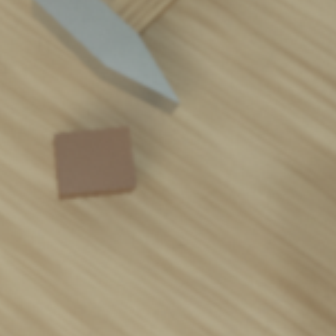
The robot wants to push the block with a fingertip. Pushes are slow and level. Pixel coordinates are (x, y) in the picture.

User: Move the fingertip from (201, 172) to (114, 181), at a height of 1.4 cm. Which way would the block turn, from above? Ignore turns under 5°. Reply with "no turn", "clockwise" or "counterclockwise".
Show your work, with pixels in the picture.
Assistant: In the picture, it goes mostly left.
The center of mass is at (93, 164).
The push's line passes below the center of mass.
Pushing left, below the center of mass, turns it clockwise.
Answer: clockwise
